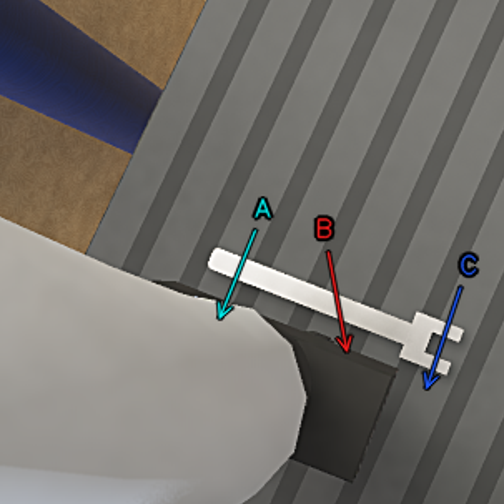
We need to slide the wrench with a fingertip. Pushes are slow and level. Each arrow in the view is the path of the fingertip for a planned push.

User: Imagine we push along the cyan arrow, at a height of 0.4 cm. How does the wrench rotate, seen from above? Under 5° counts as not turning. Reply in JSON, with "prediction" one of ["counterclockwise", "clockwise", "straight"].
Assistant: {"prediction": "counterclockwise"}
